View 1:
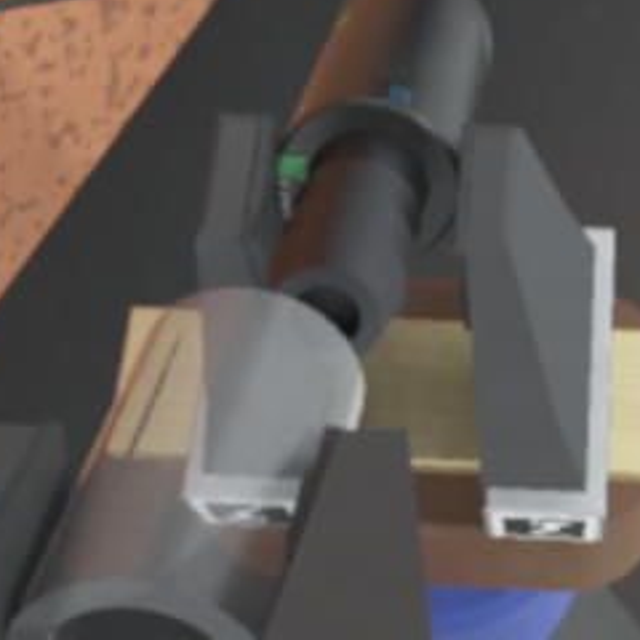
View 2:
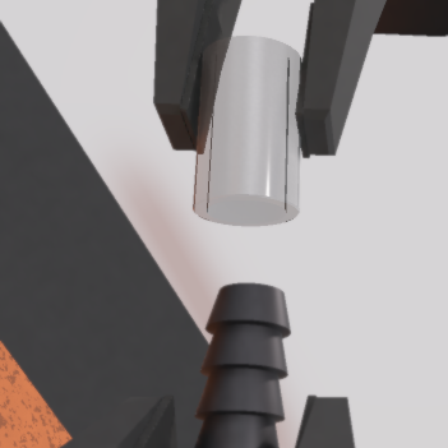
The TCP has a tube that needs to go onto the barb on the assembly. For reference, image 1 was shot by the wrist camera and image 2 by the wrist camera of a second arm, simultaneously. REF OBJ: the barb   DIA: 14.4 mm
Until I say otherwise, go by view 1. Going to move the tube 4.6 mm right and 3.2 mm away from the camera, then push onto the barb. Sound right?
No. Swing the tube's rear end 6.9 deg towards the camera, pivoting on its leading end. Then make that move, and slide it straight on.
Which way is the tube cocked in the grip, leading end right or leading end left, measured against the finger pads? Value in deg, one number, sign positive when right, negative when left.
+3.9
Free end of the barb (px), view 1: (325, 317)
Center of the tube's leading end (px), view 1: (252, 376)
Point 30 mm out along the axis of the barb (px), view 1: (262, 515)
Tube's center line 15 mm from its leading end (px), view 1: (207, 502)
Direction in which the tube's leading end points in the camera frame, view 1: [0.07, -0.45, 0.89]
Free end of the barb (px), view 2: (252, 292)
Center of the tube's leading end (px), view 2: (246, 212)
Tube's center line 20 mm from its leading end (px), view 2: (250, 115)
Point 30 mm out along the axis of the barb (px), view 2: (266, 141)
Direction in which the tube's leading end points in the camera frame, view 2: [0.03, 0.94, -0.34]
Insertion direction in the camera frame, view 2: [0.00, 0.89, -0.45]
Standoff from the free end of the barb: 17.2 mm
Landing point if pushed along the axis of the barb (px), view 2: (237, 300)
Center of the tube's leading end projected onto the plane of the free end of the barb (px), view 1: (290, 276)
